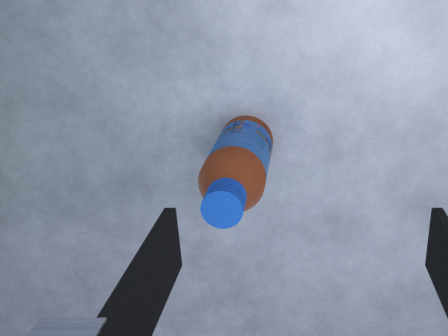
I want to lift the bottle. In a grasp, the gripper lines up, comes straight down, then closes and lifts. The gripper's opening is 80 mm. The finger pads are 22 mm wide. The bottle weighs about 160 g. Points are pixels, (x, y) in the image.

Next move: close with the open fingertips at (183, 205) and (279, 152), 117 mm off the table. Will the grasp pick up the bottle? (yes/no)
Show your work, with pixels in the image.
Way in: clear.
The fingers overlap it by 23 mm from their tips.
Width at the pads: 30 mm
Once gripped, the pads press on it head-on.
Weight: about 160 g
Center of mass: (238, 164), 6 mm horizontally from the middle of where it's gripped
The pads can hold that.
Answer: yes
